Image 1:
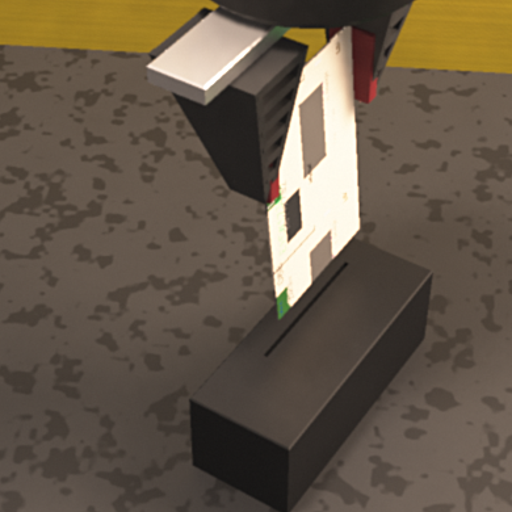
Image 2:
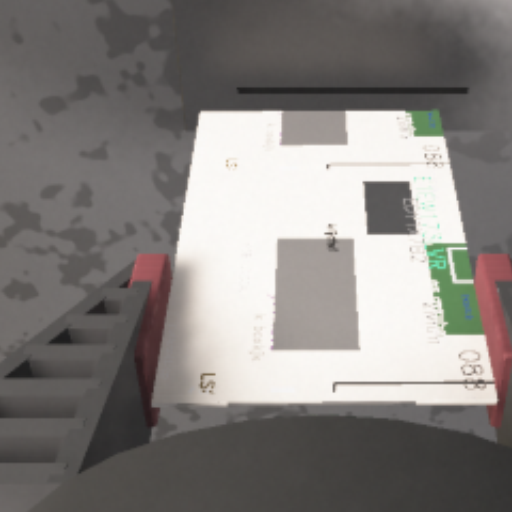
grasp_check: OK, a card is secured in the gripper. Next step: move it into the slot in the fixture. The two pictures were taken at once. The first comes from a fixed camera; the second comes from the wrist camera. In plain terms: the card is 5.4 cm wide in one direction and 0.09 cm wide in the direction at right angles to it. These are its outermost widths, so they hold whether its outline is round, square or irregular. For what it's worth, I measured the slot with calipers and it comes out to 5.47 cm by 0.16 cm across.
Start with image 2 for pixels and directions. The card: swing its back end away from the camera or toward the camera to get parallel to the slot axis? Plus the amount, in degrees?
Toward, 5°

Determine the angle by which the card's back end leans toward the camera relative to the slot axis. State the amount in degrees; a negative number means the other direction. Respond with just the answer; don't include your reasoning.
-5

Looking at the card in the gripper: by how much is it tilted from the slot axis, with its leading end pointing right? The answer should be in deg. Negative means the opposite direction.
-1
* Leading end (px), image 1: (319, 272)
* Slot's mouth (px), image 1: (307, 307)
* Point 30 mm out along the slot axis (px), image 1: (309, 245)
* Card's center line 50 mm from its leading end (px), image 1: (311, 158)
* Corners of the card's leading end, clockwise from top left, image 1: (355, 230), (357, 231), (281, 318), (278, 317)
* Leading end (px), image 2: (319, 112)
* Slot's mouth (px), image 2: (352, 91)
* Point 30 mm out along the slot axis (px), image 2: (356, 152)
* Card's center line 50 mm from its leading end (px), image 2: (322, 254)
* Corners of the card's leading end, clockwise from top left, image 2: (206, 111), (432, 109), (431, 113), (207, 114)
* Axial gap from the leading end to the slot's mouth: 10.5 mm
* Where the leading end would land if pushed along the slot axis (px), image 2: (319, 92)
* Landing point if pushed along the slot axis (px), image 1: (318, 294)
